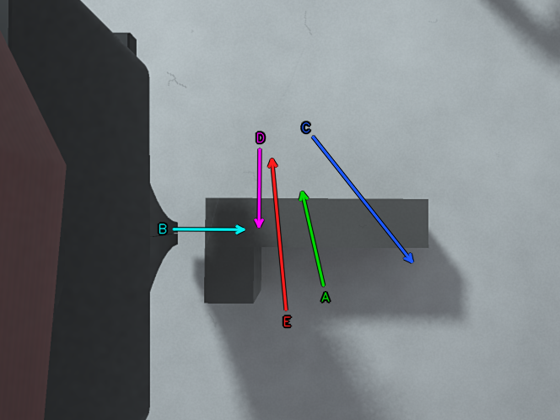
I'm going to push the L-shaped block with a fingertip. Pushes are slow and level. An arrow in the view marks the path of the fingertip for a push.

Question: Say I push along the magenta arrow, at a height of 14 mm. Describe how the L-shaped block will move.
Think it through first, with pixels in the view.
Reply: The push goes from [259, 149] to [258, 226].
In the view, it goes mostly down.
The center of mass is at [299, 232].
The push's line passes left of the center of mass.
Pushing down, left of the center of mass, turns it counterclockwise.
Answer: It slides, and turns counterclockwise by about 20° (seen from above).
